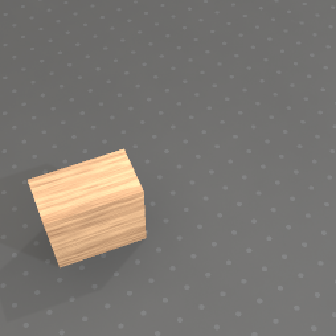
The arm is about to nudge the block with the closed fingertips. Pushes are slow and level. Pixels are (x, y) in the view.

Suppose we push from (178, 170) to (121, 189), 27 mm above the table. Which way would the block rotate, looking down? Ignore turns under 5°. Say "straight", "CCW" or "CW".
straight
